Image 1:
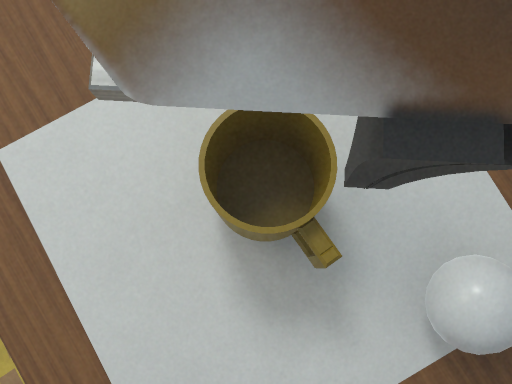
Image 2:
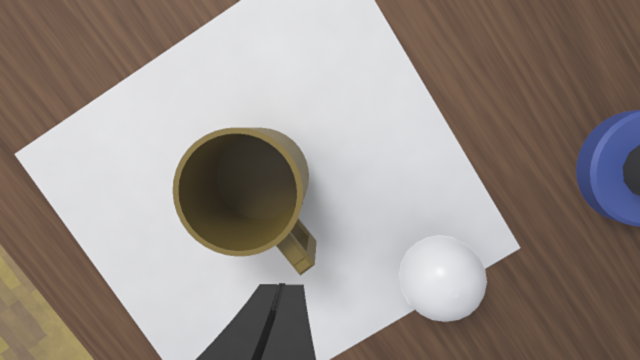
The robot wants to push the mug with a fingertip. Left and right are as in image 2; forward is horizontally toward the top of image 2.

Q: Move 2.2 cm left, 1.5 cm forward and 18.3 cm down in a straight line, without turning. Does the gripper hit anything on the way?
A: Yes
